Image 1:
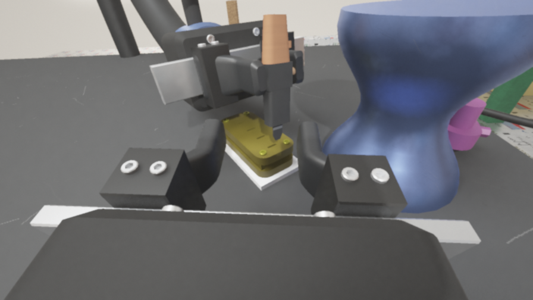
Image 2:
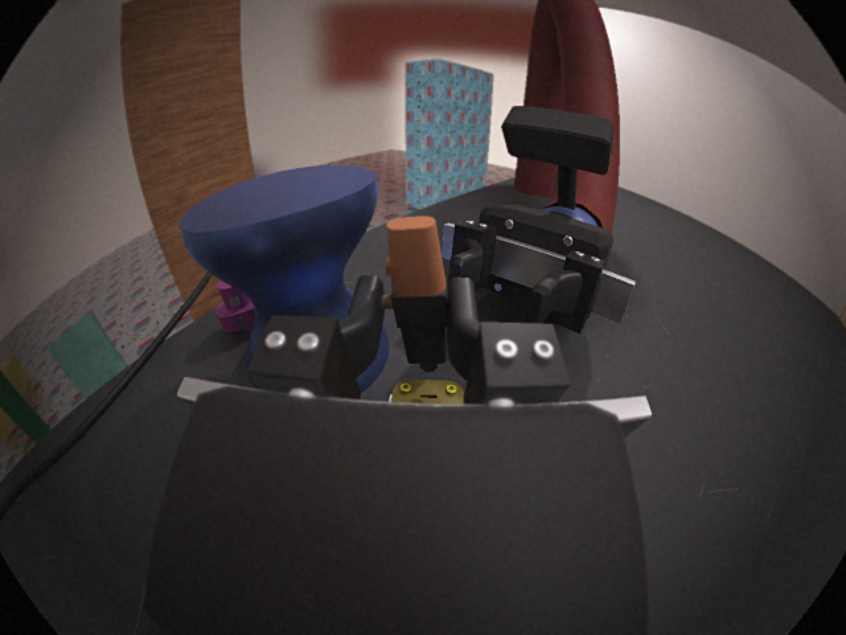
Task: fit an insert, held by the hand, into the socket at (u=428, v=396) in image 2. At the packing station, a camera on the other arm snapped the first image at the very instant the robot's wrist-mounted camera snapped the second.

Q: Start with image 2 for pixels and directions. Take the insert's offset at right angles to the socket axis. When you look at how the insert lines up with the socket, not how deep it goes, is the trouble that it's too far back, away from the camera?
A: Yes
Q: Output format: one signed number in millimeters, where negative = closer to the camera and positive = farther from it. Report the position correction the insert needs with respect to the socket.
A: -6.5
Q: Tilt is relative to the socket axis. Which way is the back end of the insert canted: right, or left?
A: It's canted left.
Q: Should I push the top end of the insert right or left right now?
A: Right
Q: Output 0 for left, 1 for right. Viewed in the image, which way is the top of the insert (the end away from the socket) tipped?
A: 0
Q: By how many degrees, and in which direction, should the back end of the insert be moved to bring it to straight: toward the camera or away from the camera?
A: 7.1°, away from the camera
